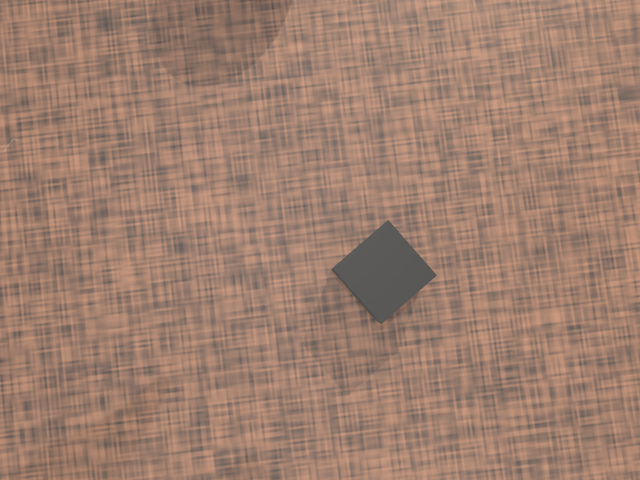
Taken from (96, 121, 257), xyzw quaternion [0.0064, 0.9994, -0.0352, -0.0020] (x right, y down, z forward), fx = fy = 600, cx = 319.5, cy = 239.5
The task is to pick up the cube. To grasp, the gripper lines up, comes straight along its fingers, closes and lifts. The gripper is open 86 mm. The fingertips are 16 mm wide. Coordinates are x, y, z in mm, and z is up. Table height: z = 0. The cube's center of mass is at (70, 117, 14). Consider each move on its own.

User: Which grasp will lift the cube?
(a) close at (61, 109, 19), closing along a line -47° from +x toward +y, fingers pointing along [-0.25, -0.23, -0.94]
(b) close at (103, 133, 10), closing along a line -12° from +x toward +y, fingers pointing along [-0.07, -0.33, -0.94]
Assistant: (a)

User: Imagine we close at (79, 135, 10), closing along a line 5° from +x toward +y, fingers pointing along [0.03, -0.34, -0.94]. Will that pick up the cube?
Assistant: No.

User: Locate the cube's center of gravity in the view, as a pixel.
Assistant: (380, 272)

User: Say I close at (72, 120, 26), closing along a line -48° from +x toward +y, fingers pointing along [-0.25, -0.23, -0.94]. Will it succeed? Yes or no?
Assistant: Yes

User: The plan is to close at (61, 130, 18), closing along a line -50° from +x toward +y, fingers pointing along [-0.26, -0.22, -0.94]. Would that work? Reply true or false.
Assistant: true

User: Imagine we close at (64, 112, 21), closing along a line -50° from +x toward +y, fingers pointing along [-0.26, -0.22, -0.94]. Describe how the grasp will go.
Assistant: It's held firmly, and lifts cleanly.

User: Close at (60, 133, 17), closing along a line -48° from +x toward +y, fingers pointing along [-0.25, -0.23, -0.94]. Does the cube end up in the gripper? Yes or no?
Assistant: Yes

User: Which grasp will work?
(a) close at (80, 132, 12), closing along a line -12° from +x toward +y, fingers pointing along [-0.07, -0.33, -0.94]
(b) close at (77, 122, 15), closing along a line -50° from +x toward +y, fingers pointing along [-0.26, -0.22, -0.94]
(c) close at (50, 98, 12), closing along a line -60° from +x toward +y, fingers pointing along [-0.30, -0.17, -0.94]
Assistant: (b)
